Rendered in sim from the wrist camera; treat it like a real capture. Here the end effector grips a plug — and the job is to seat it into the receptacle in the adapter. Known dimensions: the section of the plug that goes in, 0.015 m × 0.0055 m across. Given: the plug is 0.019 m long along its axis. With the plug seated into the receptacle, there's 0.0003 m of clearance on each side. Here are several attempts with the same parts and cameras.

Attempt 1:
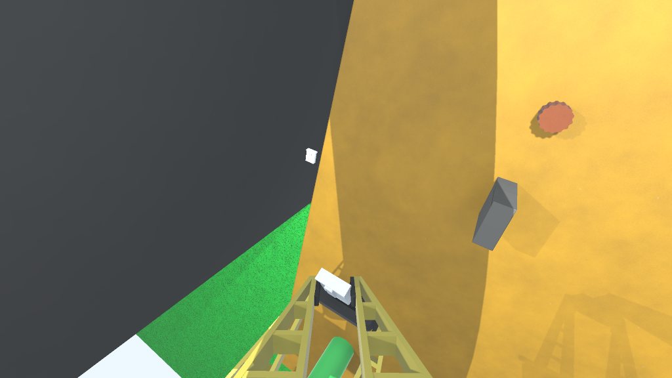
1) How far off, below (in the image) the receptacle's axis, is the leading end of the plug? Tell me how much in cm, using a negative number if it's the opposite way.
-0.23
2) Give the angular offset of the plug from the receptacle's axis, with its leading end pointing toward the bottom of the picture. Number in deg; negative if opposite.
4
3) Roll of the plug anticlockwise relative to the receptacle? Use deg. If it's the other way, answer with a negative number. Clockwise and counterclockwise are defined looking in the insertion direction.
-2
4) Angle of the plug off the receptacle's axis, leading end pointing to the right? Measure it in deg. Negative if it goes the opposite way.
7
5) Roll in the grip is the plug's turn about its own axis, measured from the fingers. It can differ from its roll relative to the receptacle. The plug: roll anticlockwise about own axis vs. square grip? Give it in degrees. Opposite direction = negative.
-32
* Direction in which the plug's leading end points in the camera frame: [0.17, 0.56, 0.81]

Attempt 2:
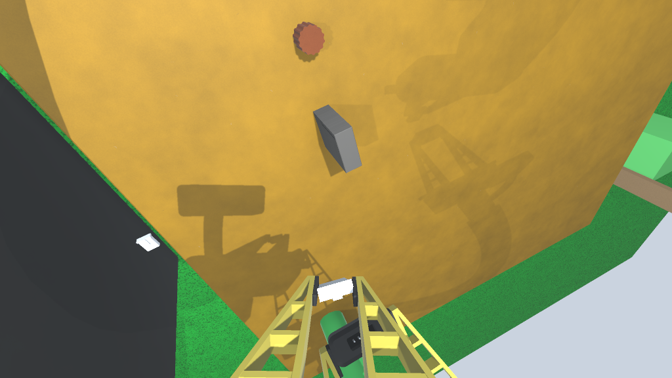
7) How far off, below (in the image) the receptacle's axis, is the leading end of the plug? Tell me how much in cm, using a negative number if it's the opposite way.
-2.40
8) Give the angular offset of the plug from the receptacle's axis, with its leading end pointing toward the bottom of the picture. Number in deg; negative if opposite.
-8
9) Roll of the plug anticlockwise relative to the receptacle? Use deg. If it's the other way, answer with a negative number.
-12
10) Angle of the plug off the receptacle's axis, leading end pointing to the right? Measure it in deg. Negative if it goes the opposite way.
-3
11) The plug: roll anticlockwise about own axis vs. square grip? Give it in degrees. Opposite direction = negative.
16
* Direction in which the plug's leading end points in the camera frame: [-0.09, 0.23, 0.97]

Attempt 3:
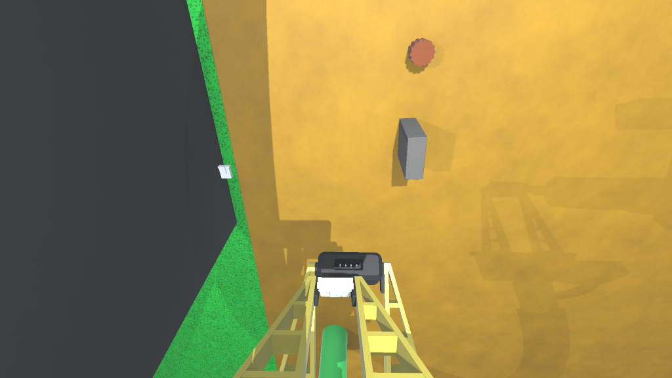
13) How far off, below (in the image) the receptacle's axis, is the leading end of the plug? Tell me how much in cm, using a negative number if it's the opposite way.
1.39
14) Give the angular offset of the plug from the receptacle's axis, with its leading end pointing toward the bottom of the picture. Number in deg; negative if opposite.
0
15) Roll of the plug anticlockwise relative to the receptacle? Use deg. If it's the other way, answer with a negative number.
0
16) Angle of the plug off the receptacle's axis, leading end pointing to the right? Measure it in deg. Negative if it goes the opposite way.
0
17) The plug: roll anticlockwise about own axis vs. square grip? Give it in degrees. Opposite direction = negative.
0
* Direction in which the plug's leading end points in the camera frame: [0.00, 0.47, 0.88]

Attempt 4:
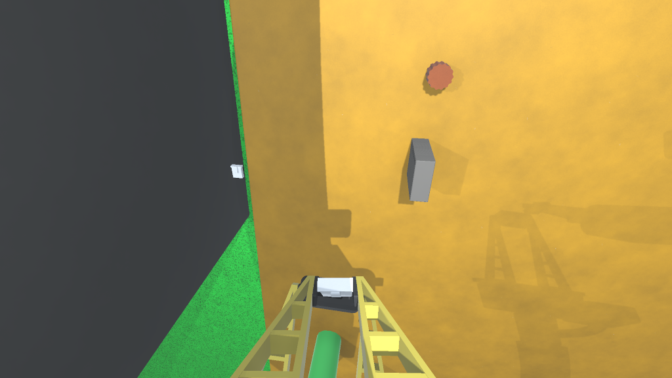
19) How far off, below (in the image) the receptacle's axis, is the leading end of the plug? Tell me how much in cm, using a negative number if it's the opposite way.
0.14
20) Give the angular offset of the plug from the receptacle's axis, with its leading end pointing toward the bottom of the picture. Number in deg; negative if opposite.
-1
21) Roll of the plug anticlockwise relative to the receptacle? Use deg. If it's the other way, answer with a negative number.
7
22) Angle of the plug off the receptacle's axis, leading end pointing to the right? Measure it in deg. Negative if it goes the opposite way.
4
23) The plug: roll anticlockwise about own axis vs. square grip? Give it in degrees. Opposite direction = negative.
0
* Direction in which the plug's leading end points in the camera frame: [0.06, 0.46, 0.88]

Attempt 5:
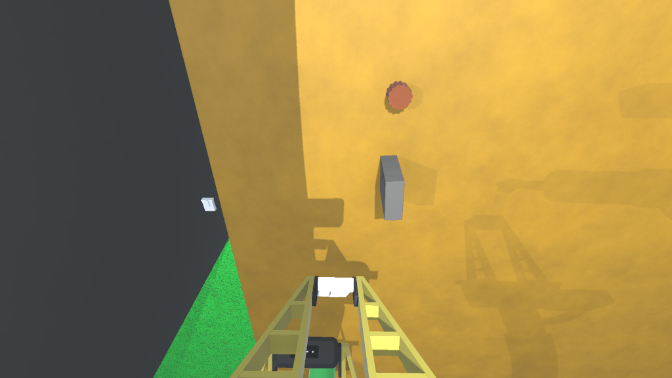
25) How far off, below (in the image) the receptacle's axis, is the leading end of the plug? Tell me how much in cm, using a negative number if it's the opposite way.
-2.79
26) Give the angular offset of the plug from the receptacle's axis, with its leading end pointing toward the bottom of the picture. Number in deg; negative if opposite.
0
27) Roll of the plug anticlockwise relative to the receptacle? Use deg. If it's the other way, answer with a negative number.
0
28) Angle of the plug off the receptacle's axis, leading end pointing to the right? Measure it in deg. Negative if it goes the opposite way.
-6
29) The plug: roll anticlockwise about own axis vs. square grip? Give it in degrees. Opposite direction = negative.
0
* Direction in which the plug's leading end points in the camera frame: [-0.11, 0.47, 0.87]

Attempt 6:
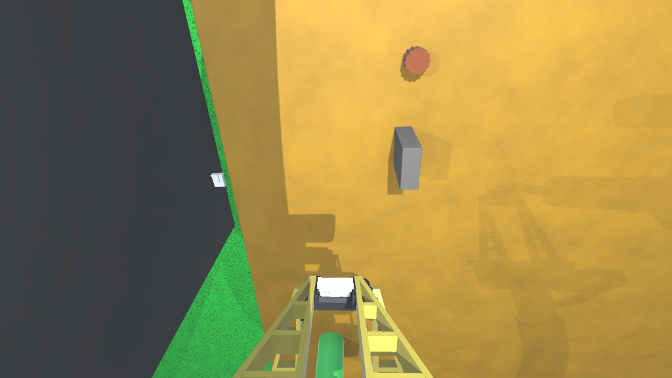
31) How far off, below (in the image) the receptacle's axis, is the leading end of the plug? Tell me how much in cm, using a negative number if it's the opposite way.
0.00
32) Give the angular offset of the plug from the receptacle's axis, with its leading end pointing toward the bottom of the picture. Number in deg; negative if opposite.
0
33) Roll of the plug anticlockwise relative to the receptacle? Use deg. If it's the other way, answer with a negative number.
0
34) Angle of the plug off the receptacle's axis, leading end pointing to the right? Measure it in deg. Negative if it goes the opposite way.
0
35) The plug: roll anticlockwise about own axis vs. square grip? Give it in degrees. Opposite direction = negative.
0
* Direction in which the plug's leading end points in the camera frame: [0.00, 0.47, 0.88]

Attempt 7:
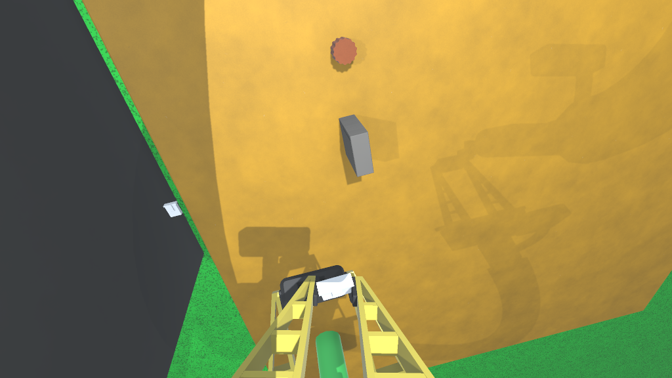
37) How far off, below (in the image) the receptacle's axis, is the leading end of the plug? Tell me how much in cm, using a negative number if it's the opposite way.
0.36
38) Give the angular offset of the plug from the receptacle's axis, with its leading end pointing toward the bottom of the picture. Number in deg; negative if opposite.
1
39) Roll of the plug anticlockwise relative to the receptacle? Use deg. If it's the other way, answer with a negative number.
1
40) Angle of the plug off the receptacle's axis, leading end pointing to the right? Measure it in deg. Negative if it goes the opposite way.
2
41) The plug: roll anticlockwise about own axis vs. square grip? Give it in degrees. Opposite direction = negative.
16
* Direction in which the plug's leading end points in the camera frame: [0.03, 0.48, 0.87]

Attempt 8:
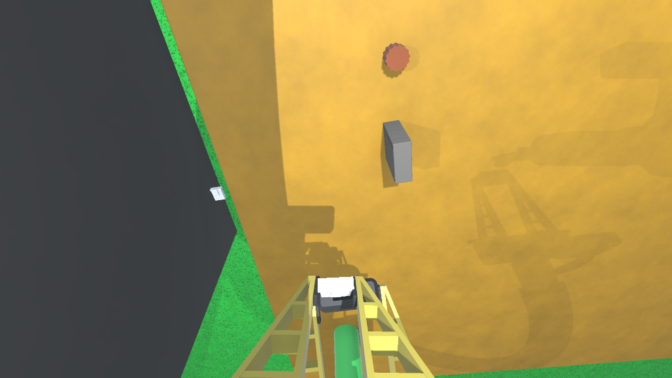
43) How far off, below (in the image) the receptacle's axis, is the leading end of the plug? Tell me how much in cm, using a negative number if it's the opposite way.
0.04
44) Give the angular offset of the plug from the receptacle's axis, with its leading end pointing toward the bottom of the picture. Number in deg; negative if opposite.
2
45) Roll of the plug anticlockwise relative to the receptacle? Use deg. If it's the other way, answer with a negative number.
-3
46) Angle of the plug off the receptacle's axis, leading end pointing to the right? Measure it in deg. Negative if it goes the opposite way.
-3
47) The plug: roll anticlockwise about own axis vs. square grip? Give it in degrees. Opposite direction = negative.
4
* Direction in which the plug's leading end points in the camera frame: [0.00, 0.47, 0.88]
